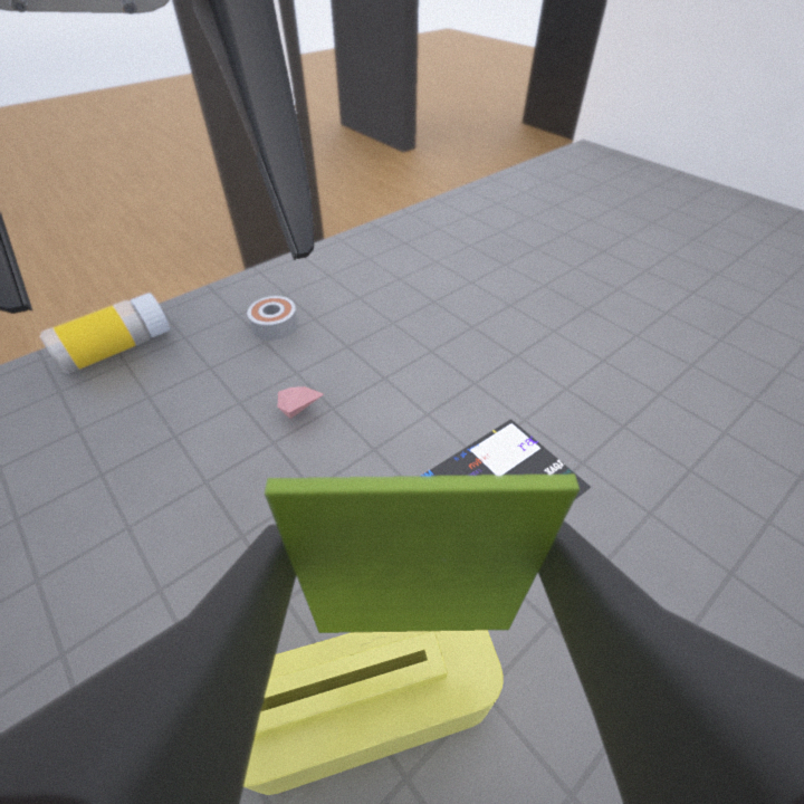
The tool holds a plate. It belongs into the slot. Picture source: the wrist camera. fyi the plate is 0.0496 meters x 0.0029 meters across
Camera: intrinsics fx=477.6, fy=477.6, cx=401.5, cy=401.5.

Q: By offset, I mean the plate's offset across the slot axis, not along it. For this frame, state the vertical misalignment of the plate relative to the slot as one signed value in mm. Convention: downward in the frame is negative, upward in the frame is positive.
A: +6.0 mm
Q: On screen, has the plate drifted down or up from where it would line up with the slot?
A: Up
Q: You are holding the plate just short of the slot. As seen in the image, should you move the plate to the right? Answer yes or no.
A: No
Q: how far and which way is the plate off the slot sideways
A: 19.6 mm right
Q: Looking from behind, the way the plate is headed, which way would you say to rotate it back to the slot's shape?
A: Counterclockwise.
